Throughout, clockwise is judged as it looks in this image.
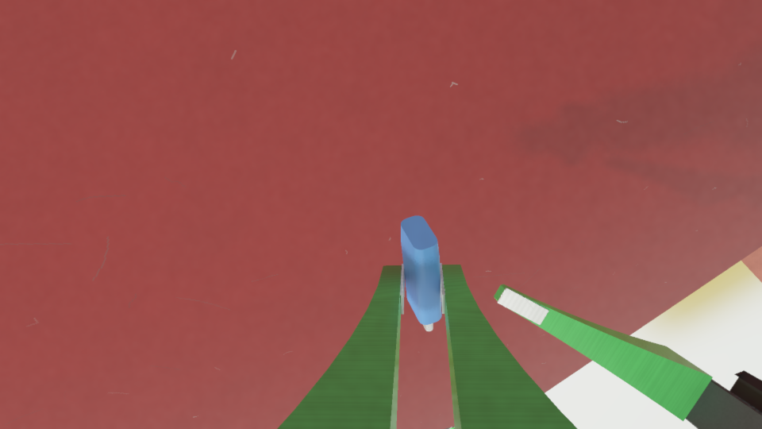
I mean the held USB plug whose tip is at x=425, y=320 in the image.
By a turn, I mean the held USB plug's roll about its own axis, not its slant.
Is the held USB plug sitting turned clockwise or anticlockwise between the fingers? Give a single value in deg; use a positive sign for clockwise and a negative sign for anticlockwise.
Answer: -22.8
